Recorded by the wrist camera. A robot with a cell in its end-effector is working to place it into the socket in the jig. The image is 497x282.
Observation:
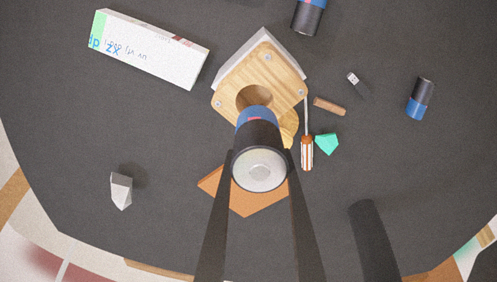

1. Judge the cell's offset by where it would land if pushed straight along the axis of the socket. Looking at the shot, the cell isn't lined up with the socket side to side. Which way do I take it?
Left

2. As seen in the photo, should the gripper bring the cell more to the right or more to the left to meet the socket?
It should bring it more to the left.

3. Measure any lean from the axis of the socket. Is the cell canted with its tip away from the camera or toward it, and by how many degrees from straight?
Tip away from the camera, 7°

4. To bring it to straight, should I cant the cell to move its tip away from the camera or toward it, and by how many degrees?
Tip toward the camera, 7°

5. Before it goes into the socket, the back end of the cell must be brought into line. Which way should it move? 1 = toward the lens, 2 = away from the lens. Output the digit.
2

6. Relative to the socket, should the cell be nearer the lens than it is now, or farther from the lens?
Nearer
